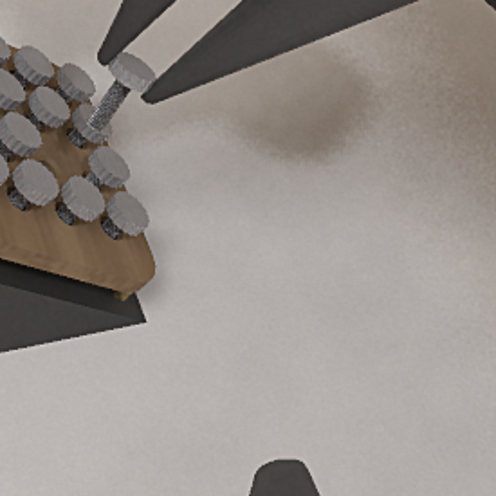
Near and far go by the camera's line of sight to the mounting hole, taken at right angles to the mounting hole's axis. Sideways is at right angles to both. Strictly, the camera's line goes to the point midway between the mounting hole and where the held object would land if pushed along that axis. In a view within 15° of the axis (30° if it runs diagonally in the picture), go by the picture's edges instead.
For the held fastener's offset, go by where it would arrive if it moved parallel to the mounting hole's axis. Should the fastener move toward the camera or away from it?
away

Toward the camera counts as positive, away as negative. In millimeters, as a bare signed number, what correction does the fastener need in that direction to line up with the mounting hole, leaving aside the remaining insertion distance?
-5

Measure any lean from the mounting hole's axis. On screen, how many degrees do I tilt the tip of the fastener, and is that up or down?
9°, up

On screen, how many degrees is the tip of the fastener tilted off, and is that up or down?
9°, down

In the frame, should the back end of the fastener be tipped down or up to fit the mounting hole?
down
